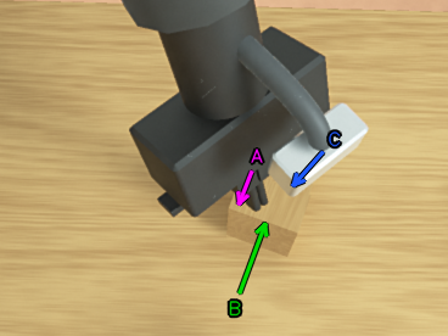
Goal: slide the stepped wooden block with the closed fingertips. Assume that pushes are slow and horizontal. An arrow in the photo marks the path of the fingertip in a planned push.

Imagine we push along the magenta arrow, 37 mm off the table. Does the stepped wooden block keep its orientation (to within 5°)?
No.
